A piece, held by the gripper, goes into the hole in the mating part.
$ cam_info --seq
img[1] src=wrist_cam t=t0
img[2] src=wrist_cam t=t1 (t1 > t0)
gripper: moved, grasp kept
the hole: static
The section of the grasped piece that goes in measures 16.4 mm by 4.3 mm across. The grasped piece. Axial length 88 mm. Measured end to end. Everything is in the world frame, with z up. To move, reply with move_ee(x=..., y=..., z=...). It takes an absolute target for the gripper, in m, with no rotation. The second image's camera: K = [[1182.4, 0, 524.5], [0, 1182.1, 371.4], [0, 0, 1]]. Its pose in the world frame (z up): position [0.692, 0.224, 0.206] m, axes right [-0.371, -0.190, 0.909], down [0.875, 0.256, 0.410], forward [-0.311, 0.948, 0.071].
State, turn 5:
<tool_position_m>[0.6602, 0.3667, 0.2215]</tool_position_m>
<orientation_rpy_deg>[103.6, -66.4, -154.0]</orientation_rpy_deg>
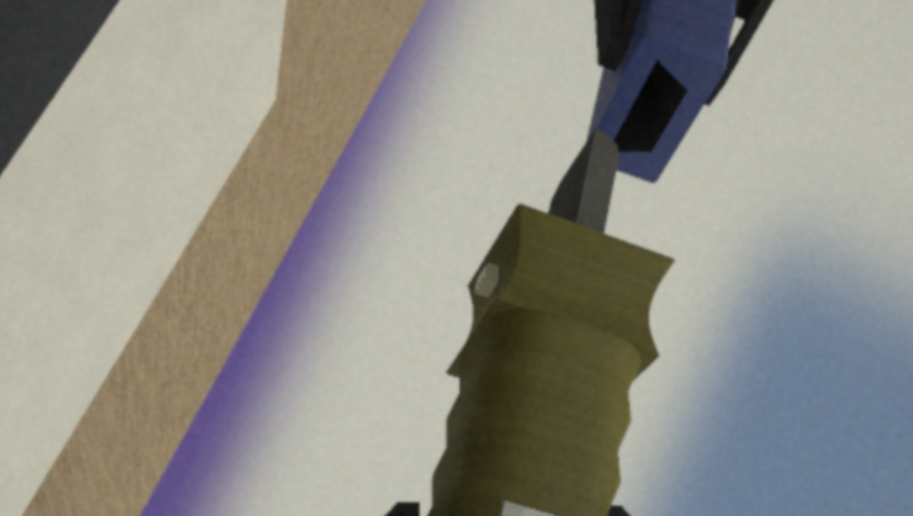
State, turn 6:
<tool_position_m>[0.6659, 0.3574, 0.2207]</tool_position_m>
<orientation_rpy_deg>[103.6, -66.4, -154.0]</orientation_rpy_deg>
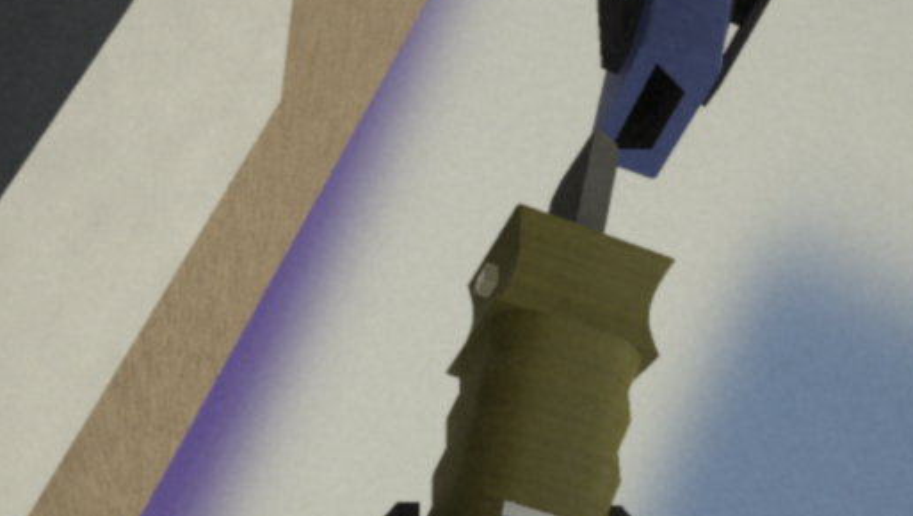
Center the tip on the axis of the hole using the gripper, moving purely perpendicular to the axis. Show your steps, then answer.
Now at [0.6659, 0.3574, 0.2207]
Move by [-0.0006, 0.0010, 0.0069]
x: 0.6659 - 0.0006 = 0.6653
y: 0.3574 + 0.0010 = 0.3584
z: 0.2207 + 0.0069 = 0.2276
Final answer: move_ee(x=0.6653, y=0.3584, z=0.2276)
